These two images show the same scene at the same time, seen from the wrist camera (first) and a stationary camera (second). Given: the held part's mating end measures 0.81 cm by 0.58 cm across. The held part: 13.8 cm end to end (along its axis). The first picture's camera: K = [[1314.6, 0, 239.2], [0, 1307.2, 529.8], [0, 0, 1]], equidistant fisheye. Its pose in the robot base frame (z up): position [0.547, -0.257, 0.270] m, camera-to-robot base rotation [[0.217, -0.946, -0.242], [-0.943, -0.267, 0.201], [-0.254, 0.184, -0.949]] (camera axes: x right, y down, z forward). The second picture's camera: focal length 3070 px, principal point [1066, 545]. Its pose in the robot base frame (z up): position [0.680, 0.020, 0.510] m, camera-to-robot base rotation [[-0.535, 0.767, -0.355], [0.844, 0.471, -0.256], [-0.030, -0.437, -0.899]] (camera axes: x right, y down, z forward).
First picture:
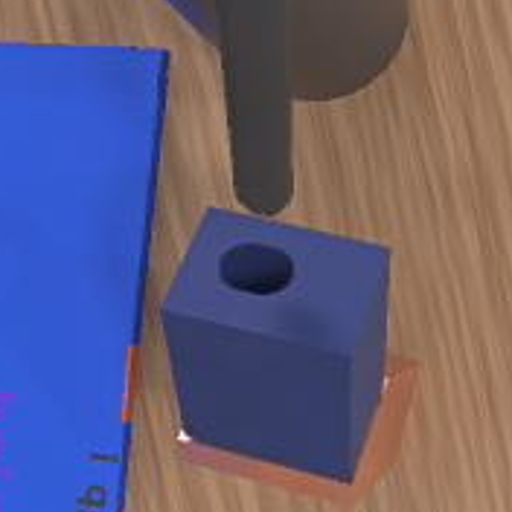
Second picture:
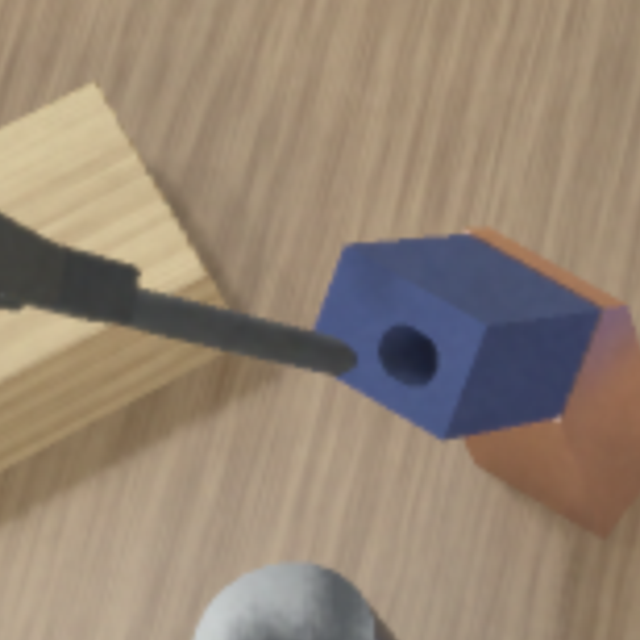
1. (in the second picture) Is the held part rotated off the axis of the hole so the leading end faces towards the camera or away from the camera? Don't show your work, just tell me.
Away

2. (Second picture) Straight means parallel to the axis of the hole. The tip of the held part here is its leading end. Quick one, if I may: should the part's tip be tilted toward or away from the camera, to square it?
Toward

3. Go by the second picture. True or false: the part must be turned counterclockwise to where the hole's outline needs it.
False

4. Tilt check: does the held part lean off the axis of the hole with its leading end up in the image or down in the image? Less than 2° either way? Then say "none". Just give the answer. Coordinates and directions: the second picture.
Down

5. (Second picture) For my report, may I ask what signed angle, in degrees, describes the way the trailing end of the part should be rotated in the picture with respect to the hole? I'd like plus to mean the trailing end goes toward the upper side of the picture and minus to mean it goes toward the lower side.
-12°

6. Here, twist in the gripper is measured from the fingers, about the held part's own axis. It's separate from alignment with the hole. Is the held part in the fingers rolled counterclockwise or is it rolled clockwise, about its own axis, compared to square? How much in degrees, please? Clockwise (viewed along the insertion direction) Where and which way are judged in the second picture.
14° clockwise

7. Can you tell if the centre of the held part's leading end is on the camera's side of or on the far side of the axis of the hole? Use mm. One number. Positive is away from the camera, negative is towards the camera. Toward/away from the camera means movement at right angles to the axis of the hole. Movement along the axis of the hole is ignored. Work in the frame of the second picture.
+1.7

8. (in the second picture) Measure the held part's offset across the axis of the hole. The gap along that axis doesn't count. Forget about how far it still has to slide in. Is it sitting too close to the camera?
No
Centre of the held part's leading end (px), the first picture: [264, 204]
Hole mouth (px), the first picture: [256, 268]
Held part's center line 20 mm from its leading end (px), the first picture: [260, 129]
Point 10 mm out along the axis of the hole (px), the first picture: [252, 225]
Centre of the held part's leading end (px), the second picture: [344, 358]
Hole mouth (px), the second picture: [408, 356]
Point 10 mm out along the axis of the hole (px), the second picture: [373, 361]
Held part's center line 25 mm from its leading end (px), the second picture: [250, 335]
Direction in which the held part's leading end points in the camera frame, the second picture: [0.35, 0.08, 0.94]
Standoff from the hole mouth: 15.1 mm
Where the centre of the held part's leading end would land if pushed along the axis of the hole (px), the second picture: [398, 350]
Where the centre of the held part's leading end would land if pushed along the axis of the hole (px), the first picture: [269, 271]

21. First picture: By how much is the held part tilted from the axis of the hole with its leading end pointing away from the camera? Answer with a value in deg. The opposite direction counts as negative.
+12
